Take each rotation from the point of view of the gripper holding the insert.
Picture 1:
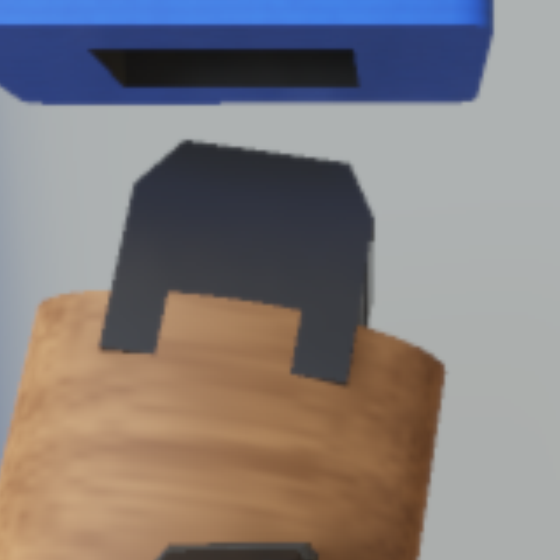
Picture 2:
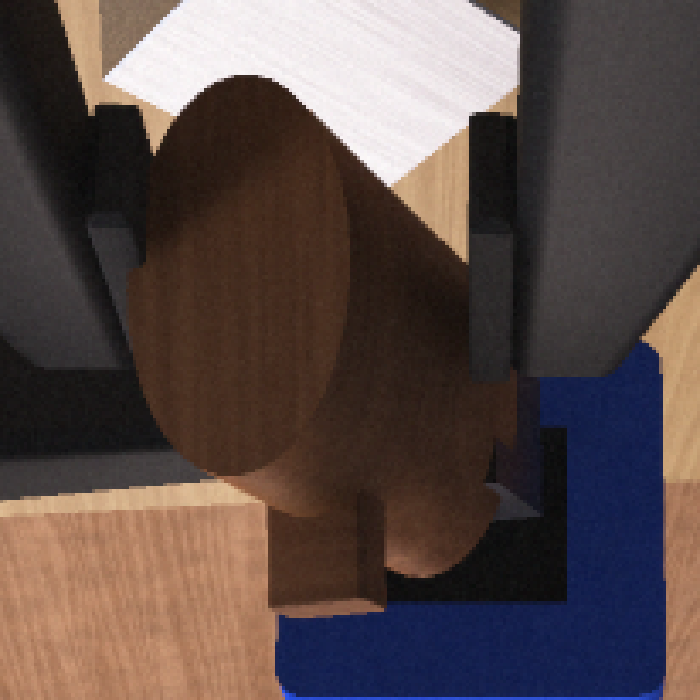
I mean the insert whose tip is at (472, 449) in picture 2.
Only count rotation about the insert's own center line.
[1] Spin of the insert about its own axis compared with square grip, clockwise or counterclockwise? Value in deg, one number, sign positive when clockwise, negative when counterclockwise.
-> -2

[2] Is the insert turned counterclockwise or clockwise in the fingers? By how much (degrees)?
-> Counterclockwise, 2 degrees
